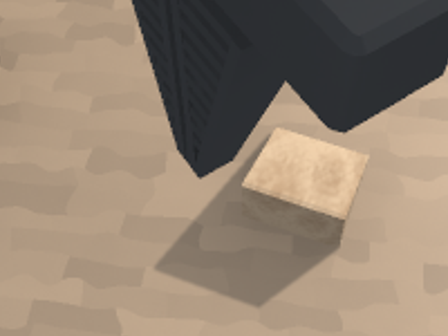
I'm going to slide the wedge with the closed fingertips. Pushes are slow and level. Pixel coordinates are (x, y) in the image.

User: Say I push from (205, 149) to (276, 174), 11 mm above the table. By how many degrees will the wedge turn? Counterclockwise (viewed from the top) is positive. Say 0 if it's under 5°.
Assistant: 0
